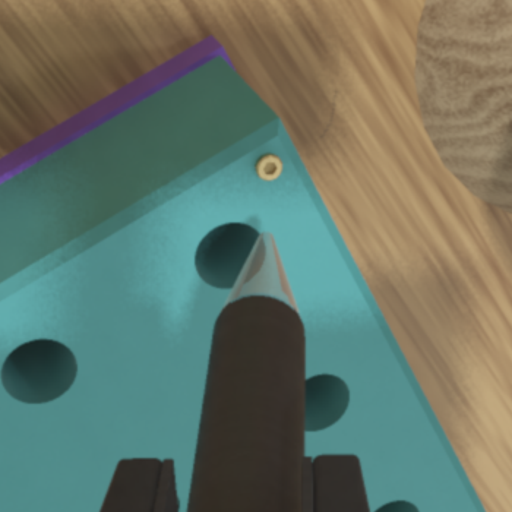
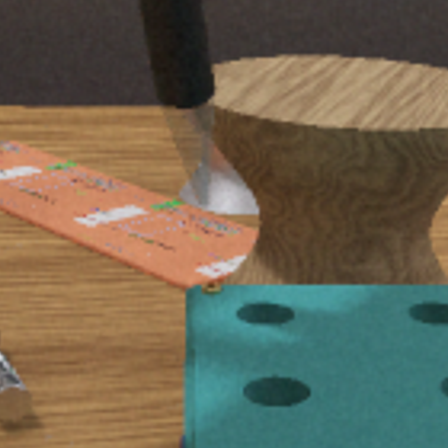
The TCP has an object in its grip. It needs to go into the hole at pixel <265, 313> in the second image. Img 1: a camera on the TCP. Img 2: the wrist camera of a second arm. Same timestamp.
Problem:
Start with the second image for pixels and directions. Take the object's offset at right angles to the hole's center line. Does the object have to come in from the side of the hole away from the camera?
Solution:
Yes
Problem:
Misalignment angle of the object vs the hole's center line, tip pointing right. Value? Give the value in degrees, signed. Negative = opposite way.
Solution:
7
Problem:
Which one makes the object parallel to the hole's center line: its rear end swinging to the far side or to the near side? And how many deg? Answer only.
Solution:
far side, 18°
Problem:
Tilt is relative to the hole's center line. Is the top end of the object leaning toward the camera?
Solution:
Yes
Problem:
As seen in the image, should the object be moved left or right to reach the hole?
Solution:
Right
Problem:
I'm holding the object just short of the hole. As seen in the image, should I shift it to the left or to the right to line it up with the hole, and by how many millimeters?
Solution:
To the right, 12 mm
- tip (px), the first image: x=266, y=238
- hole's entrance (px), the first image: x=230, y=255
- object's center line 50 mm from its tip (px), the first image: x=249, y=467
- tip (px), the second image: x=203, y=203
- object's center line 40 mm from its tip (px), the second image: x=174, y=19
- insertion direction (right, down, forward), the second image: [-0.07, 0.91, 0.41]
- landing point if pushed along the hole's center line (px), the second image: x=204, y=304
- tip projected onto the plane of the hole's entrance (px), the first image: x=225, y=181
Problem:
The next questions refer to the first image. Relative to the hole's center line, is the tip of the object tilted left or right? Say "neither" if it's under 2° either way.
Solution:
right
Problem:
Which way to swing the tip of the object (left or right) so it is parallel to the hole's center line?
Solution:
left
